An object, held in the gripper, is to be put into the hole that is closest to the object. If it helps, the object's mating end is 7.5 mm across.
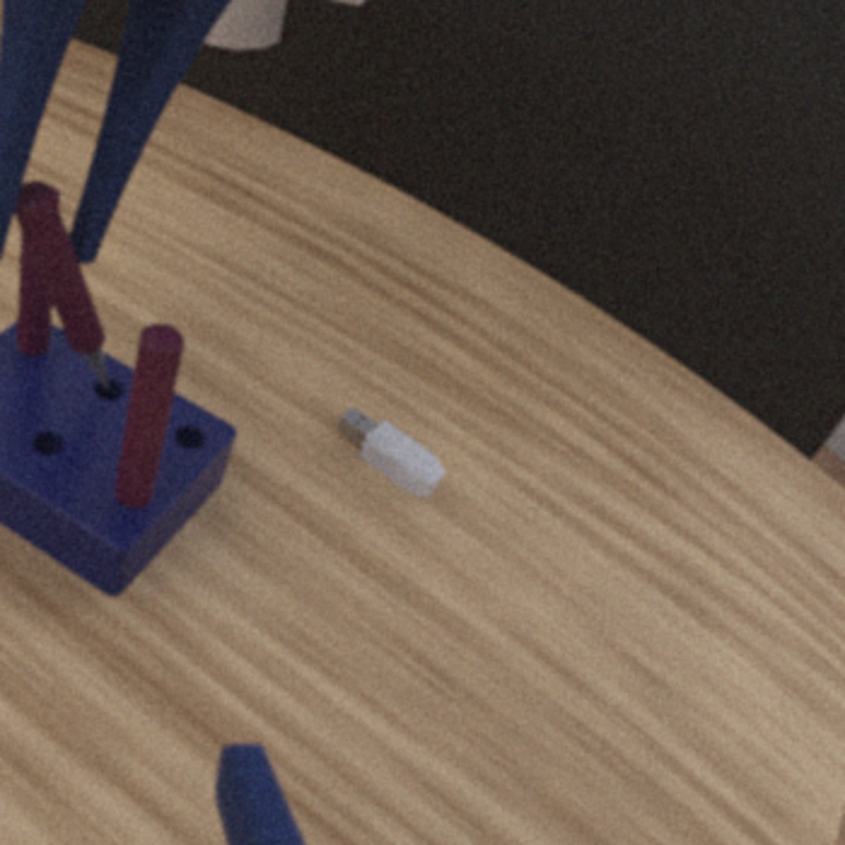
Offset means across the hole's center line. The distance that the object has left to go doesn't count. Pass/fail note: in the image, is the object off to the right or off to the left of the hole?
Off to the left
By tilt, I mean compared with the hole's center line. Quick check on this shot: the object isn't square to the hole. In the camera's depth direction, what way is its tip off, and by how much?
Away from the camera, 11°
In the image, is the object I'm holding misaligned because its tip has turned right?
Yes
